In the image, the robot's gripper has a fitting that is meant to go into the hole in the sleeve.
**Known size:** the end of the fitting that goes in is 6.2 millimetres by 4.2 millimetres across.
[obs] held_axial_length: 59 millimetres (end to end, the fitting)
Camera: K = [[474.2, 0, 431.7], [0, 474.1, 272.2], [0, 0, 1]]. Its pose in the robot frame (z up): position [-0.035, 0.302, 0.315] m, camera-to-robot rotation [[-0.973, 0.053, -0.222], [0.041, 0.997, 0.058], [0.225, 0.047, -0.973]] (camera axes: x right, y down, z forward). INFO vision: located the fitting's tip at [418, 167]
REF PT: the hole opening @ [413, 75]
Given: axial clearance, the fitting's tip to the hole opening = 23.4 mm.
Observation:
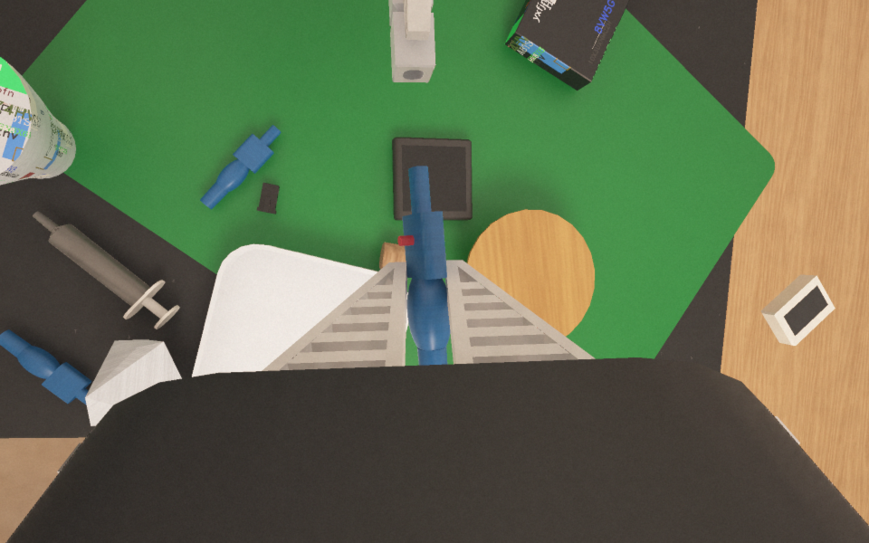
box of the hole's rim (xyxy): [402, 70, 423, 79]
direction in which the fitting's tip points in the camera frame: [-0.08, -0.99, -0.07]
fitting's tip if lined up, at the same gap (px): [417, 168]
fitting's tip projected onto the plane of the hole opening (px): [414, 72]
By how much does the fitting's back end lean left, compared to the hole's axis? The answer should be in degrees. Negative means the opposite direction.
-2
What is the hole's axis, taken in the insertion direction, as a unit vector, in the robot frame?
[0.00, -1.00, 0.01]
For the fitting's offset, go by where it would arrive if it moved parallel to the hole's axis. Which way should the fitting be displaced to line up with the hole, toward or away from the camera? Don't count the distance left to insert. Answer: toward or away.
away
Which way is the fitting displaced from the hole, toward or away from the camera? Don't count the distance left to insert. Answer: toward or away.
toward
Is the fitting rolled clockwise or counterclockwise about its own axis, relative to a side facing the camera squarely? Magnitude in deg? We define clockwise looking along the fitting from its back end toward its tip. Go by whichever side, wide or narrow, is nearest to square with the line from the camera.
clockwise, 23°
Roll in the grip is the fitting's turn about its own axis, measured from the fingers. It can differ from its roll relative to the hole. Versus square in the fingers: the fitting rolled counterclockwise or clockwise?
clockwise
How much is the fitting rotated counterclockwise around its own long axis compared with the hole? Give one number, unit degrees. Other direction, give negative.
-16
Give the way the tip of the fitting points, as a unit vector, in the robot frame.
[0.04, -1.00, 0.00]
